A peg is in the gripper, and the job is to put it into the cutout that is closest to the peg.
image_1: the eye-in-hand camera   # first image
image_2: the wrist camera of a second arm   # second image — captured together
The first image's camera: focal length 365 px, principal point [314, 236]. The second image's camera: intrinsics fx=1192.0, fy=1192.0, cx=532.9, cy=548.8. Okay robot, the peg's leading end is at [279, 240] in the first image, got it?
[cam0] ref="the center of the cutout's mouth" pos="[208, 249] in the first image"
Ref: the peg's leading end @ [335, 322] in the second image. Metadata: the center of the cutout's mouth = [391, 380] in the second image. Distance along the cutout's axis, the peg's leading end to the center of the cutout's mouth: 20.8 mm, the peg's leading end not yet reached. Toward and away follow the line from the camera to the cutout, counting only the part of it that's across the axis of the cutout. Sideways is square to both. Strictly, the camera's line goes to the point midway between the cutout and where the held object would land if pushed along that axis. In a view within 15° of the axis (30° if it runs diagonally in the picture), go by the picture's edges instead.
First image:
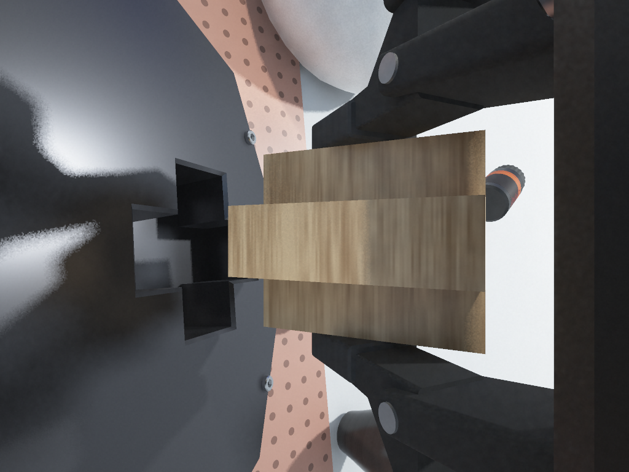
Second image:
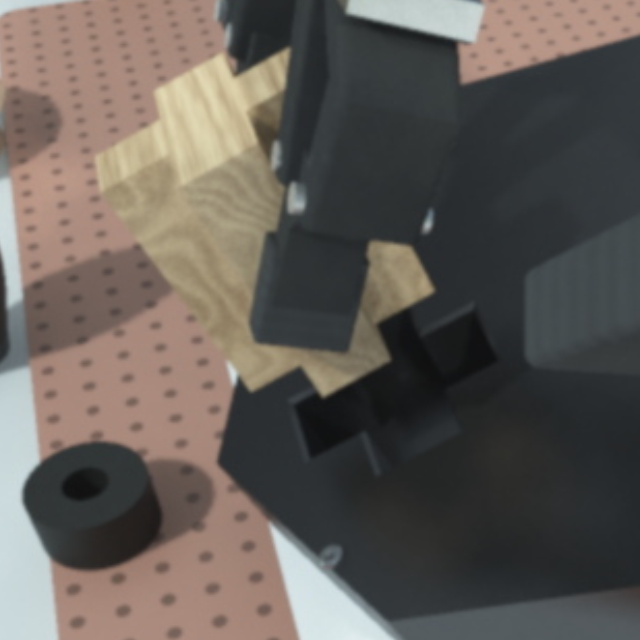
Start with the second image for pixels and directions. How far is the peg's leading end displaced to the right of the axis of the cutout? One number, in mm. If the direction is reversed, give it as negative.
-3
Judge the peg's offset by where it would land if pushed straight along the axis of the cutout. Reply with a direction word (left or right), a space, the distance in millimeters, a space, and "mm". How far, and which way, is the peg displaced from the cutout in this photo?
left 3 mm
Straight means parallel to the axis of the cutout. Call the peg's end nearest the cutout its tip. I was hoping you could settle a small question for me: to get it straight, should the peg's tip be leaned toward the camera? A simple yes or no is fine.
No
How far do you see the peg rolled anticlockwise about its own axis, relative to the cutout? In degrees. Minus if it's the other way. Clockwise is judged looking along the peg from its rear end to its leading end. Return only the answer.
1.8
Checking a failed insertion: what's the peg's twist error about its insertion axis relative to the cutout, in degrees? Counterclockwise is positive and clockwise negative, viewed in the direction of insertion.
1.8°
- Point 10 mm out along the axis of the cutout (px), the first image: [237, 246]
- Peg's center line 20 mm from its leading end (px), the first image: [353, 240]
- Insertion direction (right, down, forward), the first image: [-0.90, 0.10, 0.42]
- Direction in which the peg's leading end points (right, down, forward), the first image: [-0.91, 0.00, 0.43]
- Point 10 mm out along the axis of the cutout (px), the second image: [371, 349]
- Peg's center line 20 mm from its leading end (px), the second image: [284, 244]
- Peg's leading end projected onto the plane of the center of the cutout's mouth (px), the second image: [379, 388]
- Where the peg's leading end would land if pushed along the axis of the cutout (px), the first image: [215, 247]
